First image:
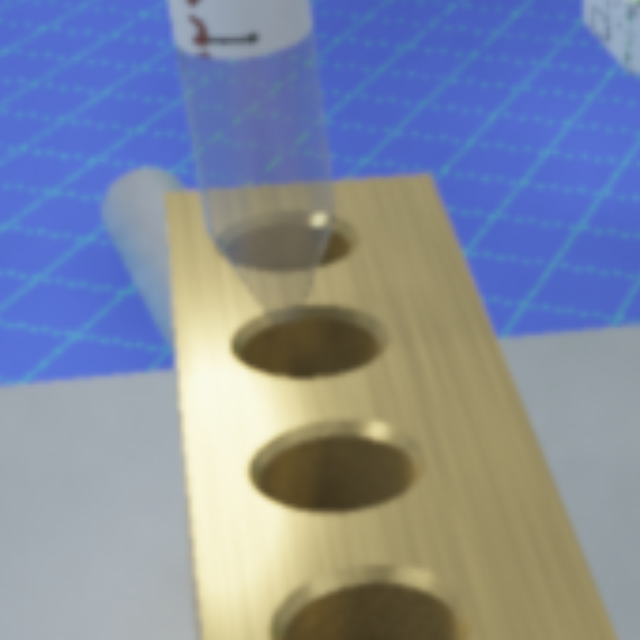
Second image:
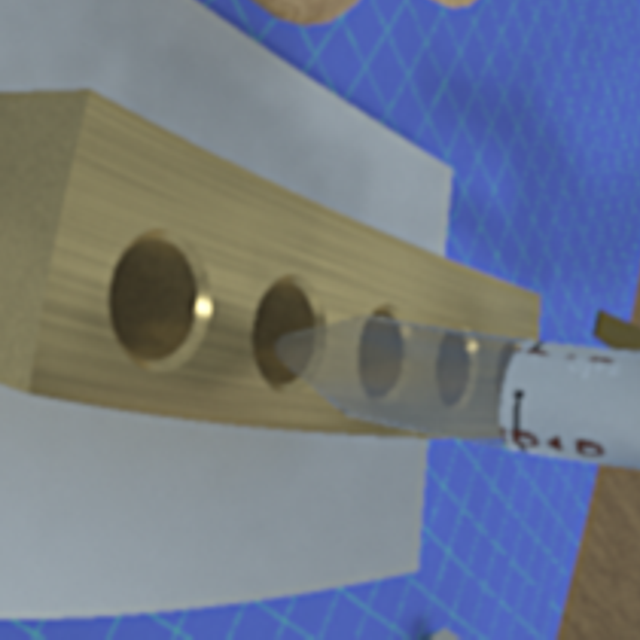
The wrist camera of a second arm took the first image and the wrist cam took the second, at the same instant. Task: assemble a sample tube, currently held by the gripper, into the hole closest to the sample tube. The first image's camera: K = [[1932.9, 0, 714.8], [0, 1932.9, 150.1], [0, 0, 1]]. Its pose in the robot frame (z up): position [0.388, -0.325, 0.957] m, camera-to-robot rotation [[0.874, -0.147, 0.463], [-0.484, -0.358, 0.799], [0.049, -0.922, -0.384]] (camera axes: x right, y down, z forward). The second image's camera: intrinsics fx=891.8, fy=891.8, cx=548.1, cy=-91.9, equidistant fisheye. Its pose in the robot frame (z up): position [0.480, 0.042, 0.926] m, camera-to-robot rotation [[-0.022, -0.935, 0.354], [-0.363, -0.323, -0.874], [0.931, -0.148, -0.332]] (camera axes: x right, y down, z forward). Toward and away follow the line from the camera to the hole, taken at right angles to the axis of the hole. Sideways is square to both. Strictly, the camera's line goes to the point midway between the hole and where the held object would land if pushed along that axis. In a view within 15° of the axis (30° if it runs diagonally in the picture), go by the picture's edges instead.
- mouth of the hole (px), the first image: (309, 340)
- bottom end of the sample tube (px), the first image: (285, 316)
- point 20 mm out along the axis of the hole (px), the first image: (305, 211)
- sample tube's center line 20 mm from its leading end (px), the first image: (267, 192)
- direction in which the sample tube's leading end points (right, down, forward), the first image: [0.02, 0.89, 0.46]
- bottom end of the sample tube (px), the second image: (282, 347)
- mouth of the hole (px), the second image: (291, 334)
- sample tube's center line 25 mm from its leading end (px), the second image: (409, 375)
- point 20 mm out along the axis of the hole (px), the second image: (386, 344)
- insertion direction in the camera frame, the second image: [-0.93, 0.15, 0.33]
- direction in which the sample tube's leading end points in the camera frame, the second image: [-0.94, 0.04, 0.33]
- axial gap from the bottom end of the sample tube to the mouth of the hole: 0.19 cm
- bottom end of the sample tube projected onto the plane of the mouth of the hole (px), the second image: (274, 346)
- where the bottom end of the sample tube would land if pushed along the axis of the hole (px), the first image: (286, 328)
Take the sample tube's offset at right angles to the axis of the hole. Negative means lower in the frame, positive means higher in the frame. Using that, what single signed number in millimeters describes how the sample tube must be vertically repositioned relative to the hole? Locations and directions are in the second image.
+2.6 mm
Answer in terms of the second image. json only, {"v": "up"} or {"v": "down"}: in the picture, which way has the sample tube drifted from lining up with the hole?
{"v": "down"}
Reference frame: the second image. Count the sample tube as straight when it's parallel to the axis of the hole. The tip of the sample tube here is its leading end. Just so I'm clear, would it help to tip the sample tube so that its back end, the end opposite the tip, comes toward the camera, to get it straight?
Yes
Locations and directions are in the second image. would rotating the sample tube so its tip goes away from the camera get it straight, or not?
yes
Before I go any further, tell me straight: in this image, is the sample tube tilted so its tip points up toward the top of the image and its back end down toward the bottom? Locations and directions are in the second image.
Yes
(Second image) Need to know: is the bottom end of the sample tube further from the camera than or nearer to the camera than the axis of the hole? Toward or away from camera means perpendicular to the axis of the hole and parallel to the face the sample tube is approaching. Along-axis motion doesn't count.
nearer
